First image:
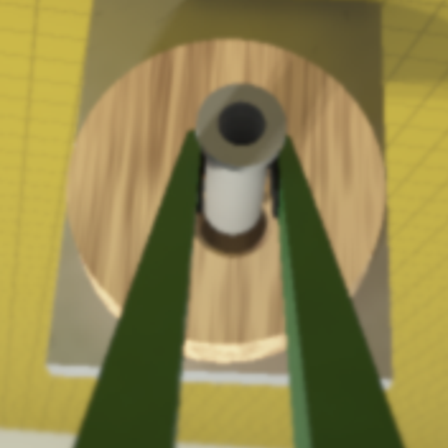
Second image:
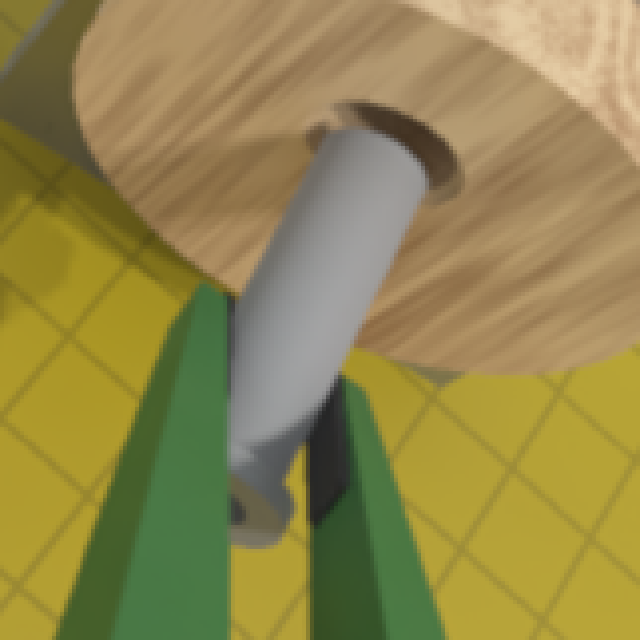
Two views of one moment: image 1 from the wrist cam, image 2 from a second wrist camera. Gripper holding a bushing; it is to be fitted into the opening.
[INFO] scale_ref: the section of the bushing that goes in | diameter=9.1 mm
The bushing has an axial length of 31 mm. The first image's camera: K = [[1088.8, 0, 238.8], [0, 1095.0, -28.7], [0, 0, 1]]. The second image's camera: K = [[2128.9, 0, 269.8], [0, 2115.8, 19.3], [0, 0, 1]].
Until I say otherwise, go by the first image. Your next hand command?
Swing the bushing's rear end 3° to the left, pivoting on its tip. Shift the bushing 2 mm toward the viewer. Then slide it straight in.
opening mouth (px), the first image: (232, 216)
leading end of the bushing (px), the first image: (232, 206)
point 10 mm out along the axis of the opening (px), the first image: (232, 193)
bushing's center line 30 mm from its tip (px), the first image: (241, 128)
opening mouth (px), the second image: (383, 155)
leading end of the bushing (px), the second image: (373, 166)
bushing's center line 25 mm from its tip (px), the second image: (242, 424)
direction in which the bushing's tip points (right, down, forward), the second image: [0.41, -0.71, 0.58]
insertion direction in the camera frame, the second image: [0.37, -0.73, 0.57]
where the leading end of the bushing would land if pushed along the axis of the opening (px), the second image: (375, 163)
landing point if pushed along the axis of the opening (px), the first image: (232, 206)
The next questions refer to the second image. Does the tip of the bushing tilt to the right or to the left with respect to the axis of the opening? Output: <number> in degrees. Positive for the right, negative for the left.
3
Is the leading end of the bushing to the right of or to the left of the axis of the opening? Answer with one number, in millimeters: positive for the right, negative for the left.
0
